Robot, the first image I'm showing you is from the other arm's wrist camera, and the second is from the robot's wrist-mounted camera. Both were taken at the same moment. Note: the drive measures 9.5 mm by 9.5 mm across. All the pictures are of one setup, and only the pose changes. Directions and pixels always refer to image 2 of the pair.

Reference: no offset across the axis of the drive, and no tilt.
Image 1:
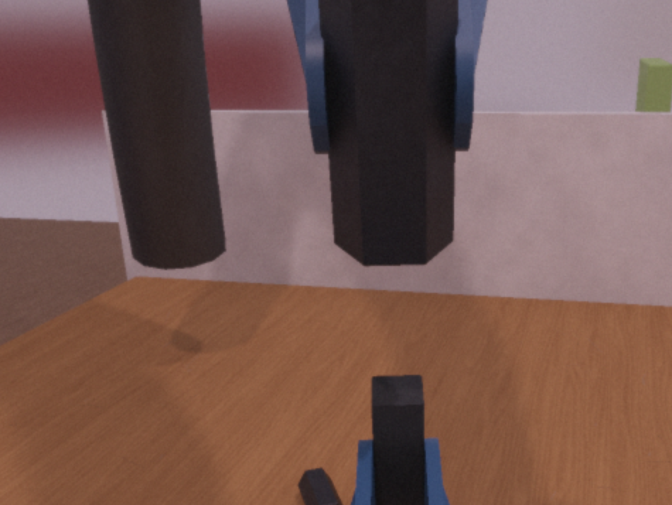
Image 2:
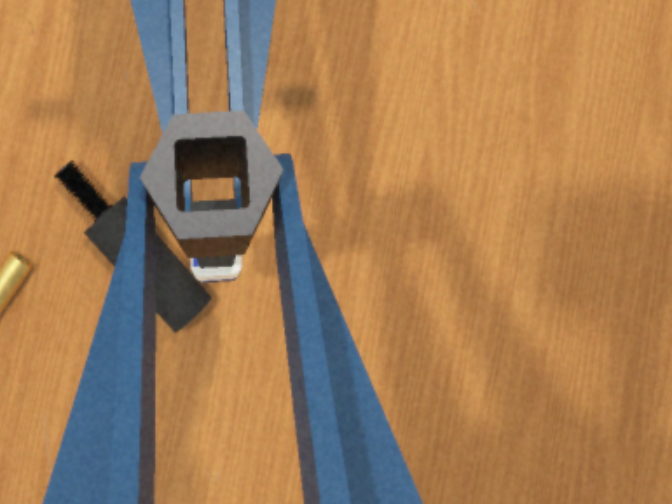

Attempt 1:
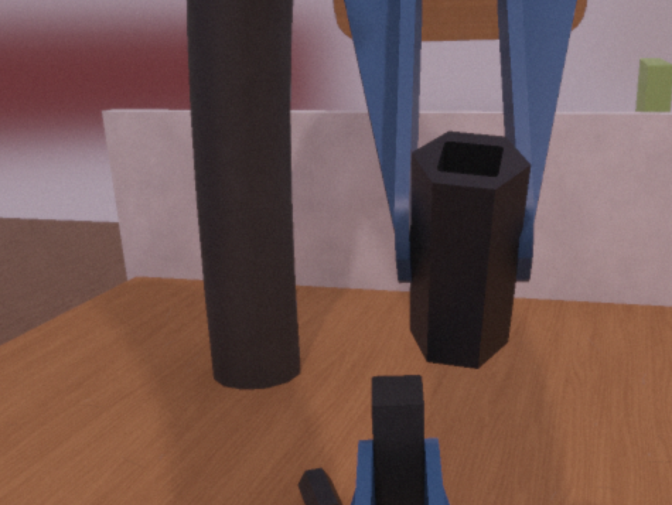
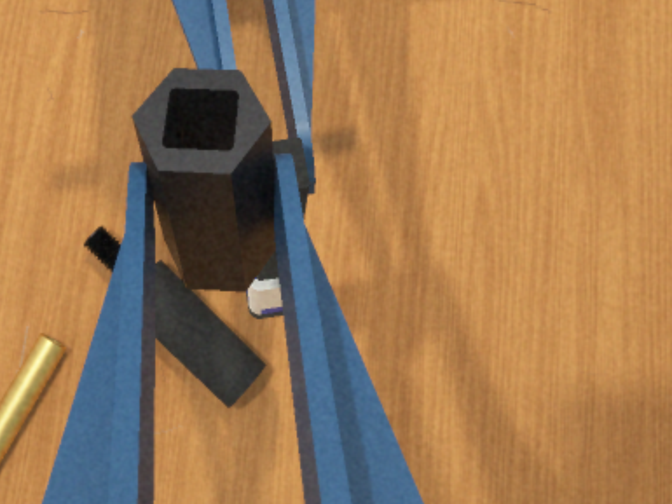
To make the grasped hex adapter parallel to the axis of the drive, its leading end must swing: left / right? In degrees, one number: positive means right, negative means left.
-2
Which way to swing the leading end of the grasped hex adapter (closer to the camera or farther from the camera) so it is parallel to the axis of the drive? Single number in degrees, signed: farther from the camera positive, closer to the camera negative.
11
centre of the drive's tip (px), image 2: [279, 165]
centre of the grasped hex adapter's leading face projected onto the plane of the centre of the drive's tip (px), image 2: [221, 248]
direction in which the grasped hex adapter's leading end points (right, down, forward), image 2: [0.06, 0.62, 0.78]

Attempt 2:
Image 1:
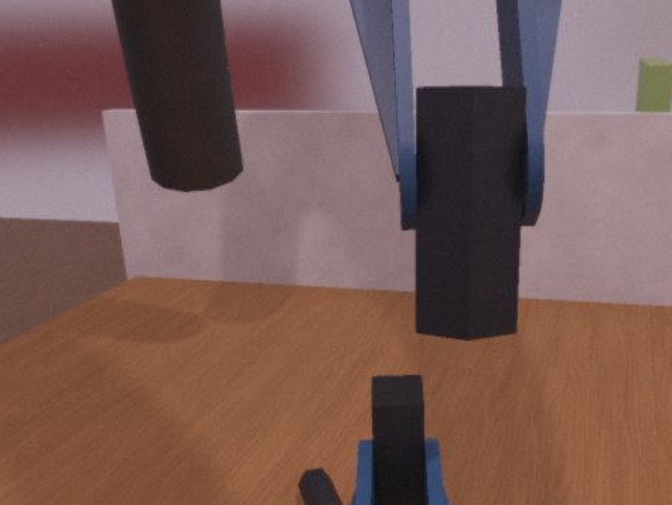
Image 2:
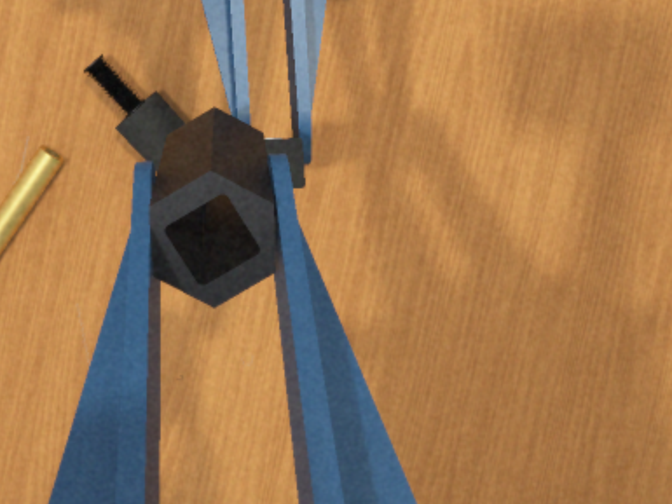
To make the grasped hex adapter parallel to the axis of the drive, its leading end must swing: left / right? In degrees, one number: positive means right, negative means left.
0
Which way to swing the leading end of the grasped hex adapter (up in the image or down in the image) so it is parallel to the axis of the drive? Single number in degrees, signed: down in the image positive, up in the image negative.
16
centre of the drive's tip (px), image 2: [279, 163]
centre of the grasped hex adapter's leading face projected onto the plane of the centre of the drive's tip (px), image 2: [216, 161]
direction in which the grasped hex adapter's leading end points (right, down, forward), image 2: [-0.01, -0.14, 0.99]
